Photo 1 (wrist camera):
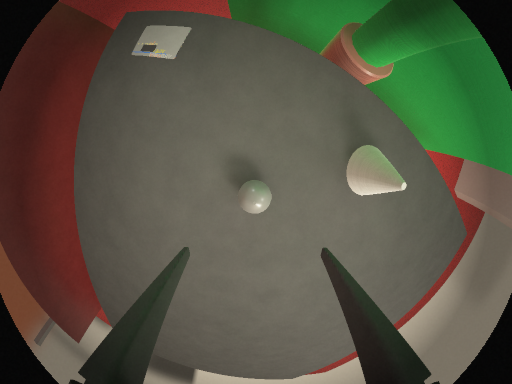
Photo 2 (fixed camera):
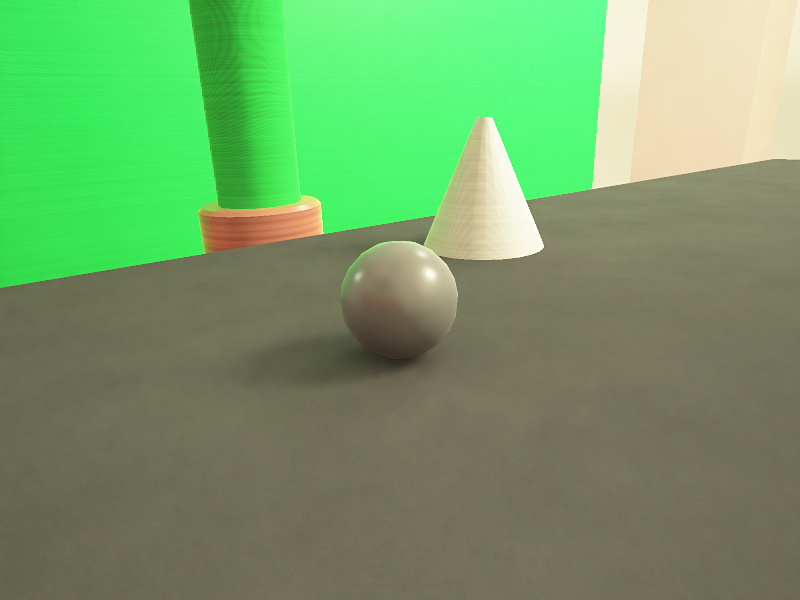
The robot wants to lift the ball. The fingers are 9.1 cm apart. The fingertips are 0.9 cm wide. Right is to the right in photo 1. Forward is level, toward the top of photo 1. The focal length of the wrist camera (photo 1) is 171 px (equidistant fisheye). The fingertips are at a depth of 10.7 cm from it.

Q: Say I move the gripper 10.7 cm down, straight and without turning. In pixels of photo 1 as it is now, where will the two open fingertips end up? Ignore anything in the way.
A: [218, 197] and [292, 197]

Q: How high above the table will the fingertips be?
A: 0.7 cm

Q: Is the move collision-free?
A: Yes
